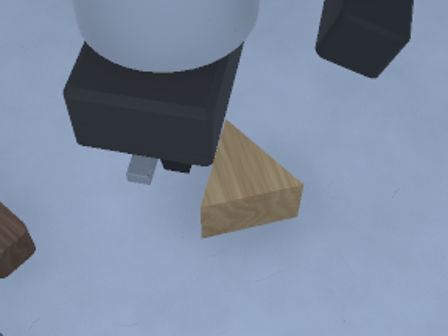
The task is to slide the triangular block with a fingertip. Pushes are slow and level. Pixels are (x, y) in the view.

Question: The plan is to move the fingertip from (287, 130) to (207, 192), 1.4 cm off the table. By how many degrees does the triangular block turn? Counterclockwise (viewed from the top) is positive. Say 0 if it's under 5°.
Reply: 58
